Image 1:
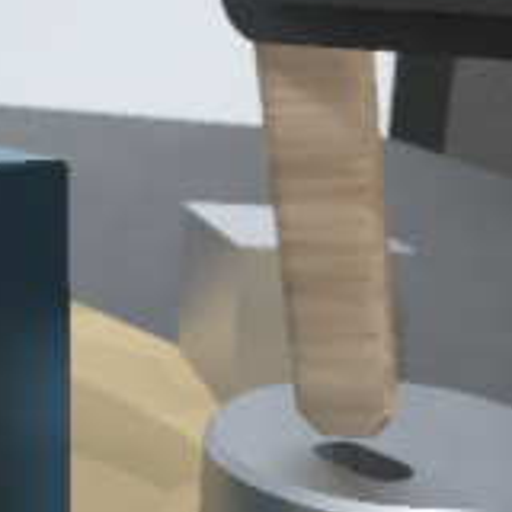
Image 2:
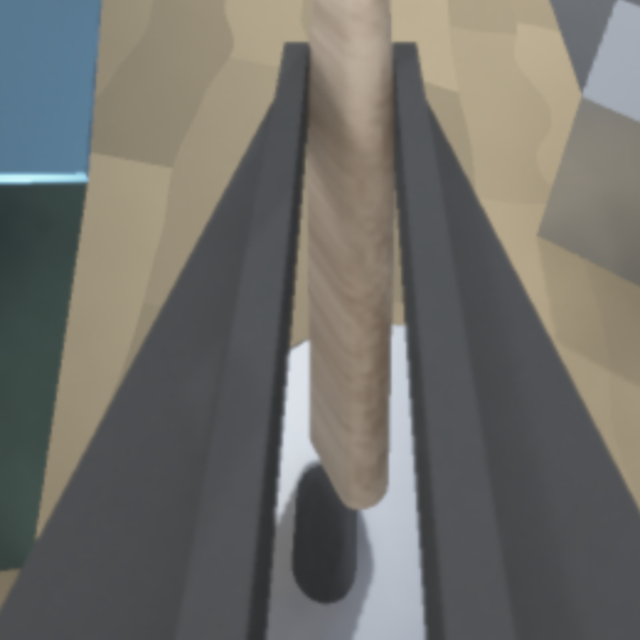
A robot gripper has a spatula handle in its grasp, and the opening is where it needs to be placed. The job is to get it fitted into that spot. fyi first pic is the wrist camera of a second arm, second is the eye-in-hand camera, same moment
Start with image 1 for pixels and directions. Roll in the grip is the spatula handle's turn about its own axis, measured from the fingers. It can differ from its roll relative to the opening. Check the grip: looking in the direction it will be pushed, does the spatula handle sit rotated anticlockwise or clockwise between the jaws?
It sits rotated anticlockwise between the jaws.
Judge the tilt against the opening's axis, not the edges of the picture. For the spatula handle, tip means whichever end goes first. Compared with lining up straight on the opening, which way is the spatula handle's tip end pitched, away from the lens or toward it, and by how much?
Away from the lens, 6°
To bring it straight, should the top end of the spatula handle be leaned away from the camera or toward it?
Lean it 6 degrees away from the camera.
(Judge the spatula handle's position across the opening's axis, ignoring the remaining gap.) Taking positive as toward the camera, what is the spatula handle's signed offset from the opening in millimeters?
-6 mm
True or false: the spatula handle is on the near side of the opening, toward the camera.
False
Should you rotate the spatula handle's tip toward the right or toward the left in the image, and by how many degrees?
Toward the left, 10°
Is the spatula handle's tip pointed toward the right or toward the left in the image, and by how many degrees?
Toward the right, 10°
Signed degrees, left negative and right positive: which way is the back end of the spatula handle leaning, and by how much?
-10°
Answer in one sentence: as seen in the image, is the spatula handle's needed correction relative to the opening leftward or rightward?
Its needed correction is rightward.
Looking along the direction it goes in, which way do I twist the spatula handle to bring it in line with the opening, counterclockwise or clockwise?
Twist it 30° clockwise.
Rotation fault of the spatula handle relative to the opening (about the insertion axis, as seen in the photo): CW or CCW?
CCW
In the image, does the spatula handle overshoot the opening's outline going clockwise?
No.
